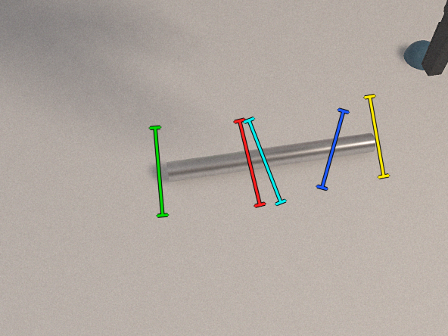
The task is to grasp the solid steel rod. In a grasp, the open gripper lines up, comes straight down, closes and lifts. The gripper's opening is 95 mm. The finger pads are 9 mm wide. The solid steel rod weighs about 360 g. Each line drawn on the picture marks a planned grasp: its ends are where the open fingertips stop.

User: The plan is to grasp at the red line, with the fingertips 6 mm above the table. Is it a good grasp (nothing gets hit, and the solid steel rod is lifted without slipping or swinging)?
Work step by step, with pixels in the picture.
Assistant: Open fingertips: (239, 120) and (259, 204)
Way in: clear.
The fingers overlap it by 12 mm from their tips.
Width at the pads: 17 mm
Once gripped, the pads press on it head-on.
Weight: about 360 g
Center of mass: (272, 156), 21 mm horizontally from the middle of where it's gripped
The pads can hold that.
Answer: Yes.
